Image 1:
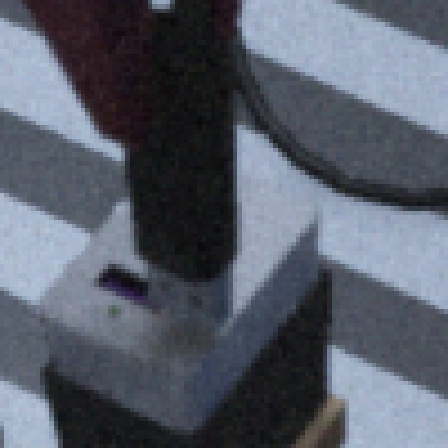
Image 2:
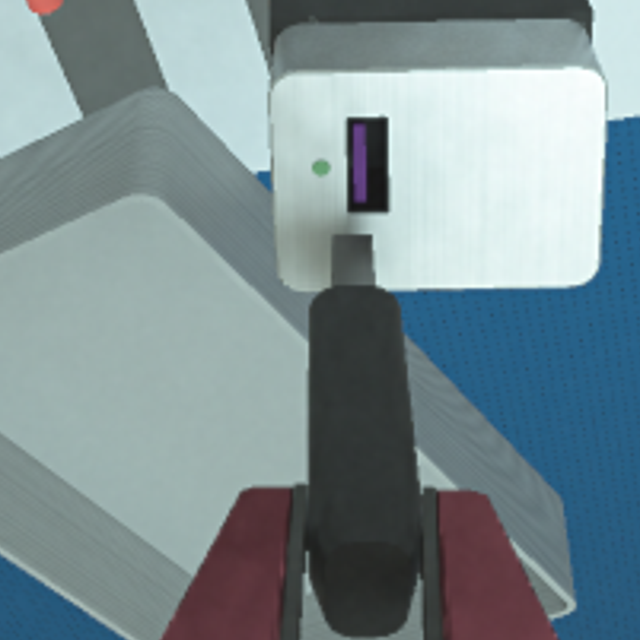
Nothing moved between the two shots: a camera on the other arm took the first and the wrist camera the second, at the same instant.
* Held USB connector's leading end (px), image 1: [191, 308]
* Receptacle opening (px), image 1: [133, 287]
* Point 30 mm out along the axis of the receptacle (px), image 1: [111, 140]
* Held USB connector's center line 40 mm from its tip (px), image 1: [174, 91]
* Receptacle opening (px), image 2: [367, 166]
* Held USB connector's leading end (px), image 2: [351, 279]
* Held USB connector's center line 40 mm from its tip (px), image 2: [363, 519]
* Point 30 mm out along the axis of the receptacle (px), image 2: [371, 311]
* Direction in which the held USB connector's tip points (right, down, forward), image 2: [-0.04, -0.38, 0.92]
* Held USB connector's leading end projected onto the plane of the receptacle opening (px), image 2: [351, 259]
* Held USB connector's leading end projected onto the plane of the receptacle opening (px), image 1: [192, 327]
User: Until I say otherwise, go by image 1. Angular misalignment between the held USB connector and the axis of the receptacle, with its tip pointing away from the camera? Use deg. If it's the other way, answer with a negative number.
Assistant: -1
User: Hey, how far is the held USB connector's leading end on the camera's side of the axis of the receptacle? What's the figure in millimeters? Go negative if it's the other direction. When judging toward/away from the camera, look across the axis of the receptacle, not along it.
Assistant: 9.4
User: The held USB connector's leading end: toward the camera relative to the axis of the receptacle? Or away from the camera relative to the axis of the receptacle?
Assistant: Toward
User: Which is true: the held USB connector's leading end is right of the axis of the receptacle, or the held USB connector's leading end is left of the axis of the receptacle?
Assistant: Right
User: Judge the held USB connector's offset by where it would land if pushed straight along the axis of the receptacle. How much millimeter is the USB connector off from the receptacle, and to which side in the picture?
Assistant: 7.8 mm to the right
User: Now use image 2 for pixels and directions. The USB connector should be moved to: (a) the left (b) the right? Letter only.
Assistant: b
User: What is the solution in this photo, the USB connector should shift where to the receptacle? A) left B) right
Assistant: B
